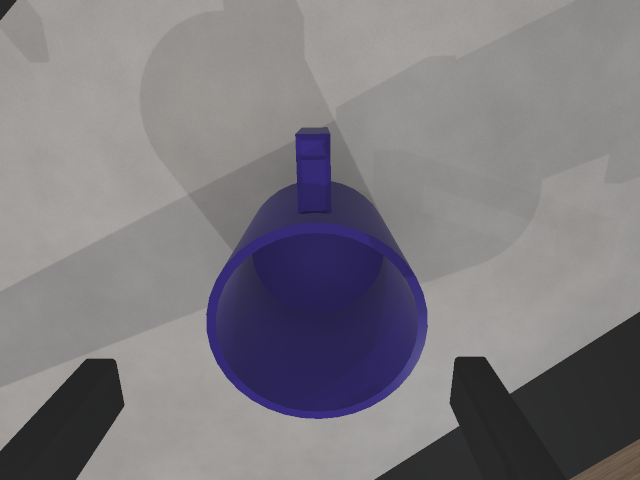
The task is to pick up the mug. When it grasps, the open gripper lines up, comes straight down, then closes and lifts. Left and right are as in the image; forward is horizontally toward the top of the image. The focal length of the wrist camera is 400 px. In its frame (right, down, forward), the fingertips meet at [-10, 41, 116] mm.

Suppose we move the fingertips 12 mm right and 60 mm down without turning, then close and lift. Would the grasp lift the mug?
Yes

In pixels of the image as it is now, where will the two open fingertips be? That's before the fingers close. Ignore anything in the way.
[216, 290] and [436, 289]

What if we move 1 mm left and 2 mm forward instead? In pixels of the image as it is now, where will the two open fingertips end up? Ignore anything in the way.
[118, 375] and [448, 373]

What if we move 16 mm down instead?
[146, 349] and [436, 347]

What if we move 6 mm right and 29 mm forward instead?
[128, 291] and [484, 289]

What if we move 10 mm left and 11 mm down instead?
[108, 357] and [408, 356]
